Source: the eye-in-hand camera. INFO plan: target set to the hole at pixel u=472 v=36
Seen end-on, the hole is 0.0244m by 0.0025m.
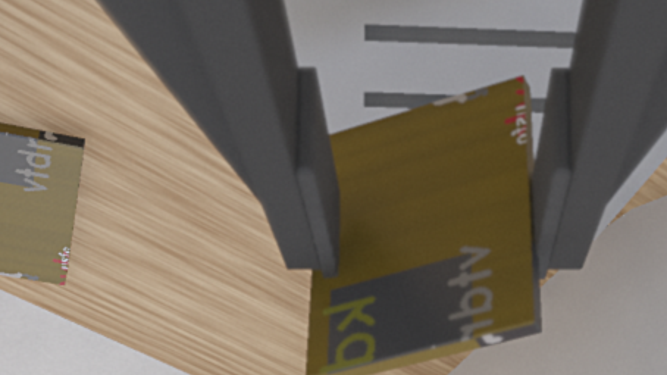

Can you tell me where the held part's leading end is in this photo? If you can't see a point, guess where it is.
[422, 111]
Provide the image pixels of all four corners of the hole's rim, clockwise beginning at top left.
[364, 24], [581, 32], [579, 48], [364, 41]
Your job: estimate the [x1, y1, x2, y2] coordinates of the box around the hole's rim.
[364, 24, 581, 48]
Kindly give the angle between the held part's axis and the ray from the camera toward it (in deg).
46
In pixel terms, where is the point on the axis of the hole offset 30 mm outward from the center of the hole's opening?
[477, 242]
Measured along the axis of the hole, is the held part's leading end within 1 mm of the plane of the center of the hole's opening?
no
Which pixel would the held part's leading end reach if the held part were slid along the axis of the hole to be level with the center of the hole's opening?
[423, 34]
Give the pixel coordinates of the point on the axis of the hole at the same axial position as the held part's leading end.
[474, 113]
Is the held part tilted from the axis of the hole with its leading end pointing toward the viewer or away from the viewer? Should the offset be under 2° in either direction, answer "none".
none
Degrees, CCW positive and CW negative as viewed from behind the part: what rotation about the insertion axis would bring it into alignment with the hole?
-26°
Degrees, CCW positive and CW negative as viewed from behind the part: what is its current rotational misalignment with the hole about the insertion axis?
26°
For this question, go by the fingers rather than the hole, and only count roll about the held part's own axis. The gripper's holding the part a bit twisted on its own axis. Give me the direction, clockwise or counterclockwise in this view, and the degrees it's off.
Counterclockwise, 24°
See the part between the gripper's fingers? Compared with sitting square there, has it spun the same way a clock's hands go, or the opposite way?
It has spun the opposite way to a clock's hands, by 24°.
